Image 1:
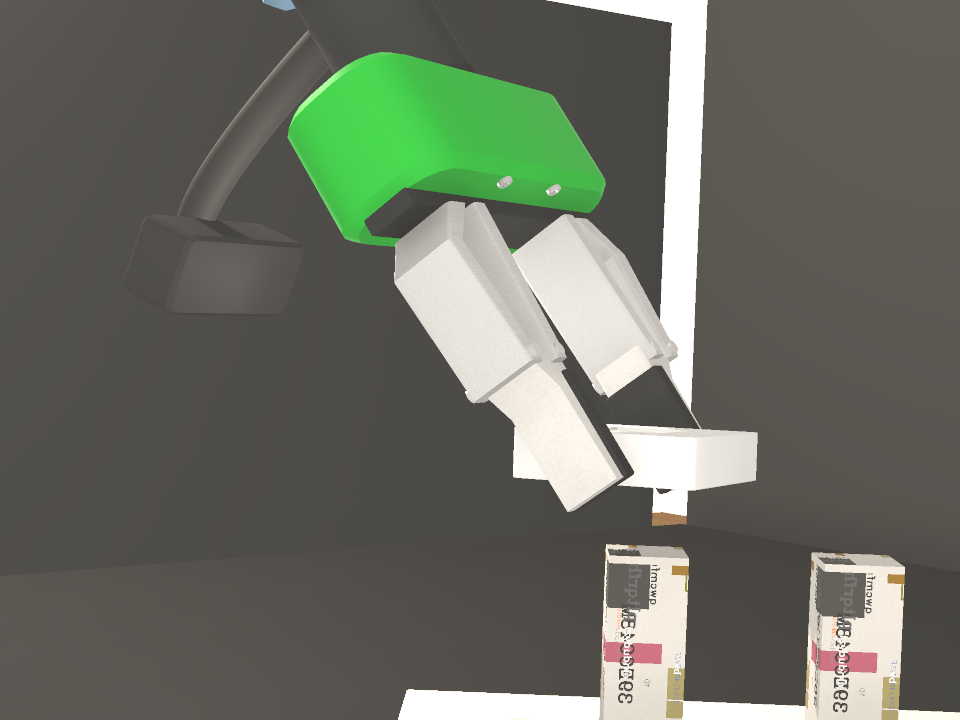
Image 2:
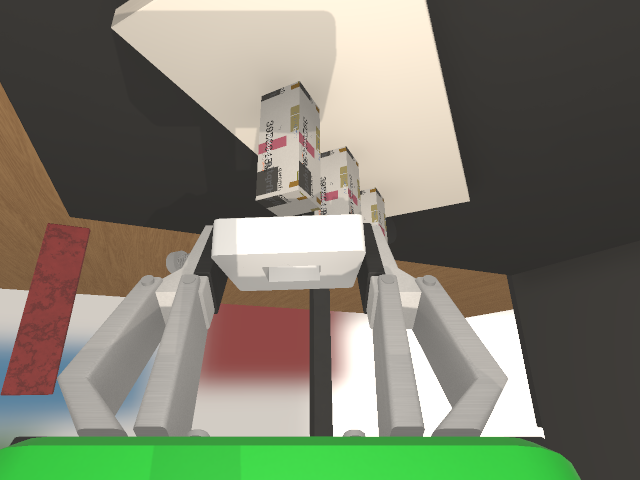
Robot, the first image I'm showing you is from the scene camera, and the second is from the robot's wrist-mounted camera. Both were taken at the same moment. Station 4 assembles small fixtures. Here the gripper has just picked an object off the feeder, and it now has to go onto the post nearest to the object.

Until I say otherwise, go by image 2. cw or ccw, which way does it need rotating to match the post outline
ccw

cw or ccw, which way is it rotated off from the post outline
cw

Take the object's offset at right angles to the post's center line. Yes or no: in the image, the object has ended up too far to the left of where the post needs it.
No

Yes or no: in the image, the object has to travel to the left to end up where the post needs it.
Yes

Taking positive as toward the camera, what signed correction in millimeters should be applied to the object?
-5.3 mm

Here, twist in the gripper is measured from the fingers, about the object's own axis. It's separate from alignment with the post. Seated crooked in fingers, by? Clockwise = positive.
-1.6°
